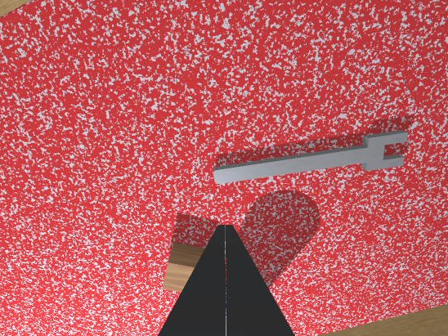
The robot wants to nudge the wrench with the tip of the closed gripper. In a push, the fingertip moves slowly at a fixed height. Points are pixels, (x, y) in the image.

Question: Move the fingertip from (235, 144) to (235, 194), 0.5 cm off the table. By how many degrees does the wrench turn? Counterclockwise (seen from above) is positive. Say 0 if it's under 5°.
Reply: 16
